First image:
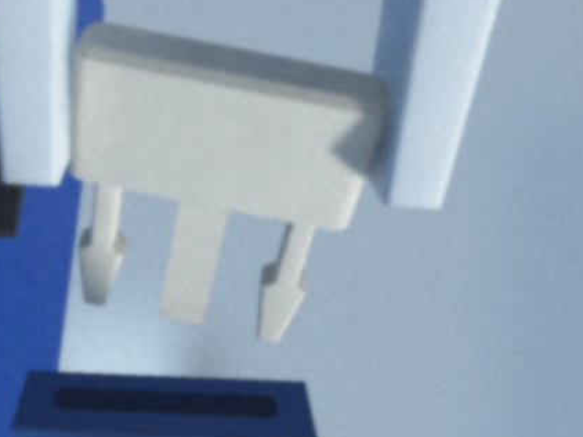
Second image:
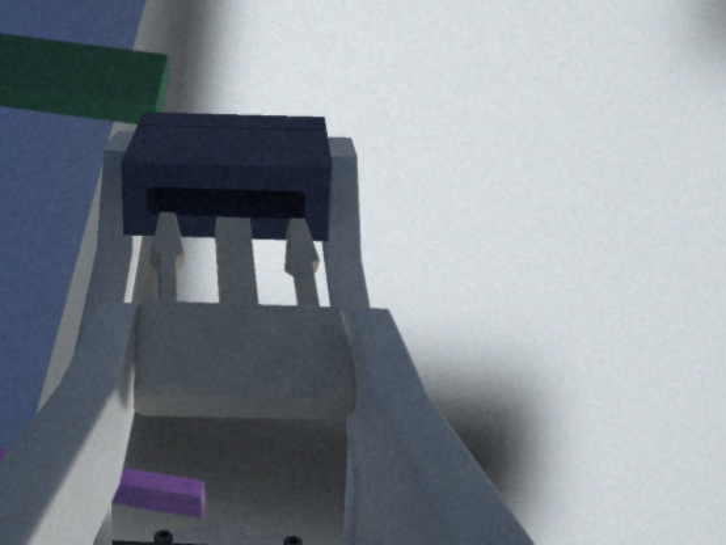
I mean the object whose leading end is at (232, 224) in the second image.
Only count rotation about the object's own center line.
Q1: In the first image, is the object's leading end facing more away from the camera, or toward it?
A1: away
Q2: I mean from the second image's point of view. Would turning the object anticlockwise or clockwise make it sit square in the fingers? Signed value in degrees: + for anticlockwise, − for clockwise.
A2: 7
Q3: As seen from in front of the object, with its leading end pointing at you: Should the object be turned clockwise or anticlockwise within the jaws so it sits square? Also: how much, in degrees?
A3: 7° clockwise
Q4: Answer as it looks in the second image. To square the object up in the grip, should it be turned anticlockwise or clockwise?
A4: anticlockwise
